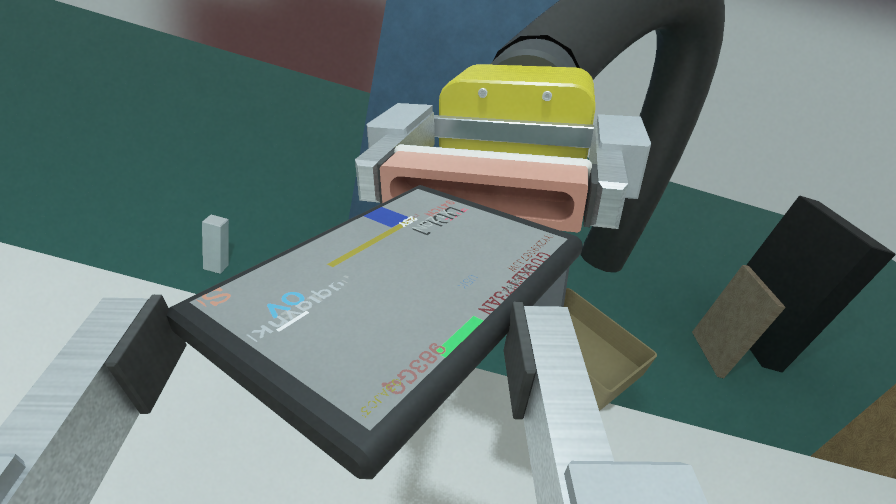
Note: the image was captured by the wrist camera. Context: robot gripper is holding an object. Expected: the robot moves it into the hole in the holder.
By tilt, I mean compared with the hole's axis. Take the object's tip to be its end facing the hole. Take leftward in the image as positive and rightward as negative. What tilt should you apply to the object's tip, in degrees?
20°
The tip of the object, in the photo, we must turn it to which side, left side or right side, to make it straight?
left
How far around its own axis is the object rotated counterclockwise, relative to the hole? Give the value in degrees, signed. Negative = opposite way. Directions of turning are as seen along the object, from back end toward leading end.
-2
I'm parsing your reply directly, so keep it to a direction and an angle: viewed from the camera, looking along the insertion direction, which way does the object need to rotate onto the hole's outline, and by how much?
counterclockwise 2°
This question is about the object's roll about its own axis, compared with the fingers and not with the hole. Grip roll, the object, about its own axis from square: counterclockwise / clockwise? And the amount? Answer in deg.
0°
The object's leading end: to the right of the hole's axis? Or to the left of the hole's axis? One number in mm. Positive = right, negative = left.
7.6
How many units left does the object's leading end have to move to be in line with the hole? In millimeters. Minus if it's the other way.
7.6
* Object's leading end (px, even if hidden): (492, 217)
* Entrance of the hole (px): (477, 198)
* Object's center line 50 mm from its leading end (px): (398, 281)
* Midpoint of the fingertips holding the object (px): (343, 323)
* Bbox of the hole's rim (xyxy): [389, 176, 572, 221]
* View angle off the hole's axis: 26°
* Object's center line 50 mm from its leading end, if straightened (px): (459, 300)
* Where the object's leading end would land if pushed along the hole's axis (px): (498, 201)
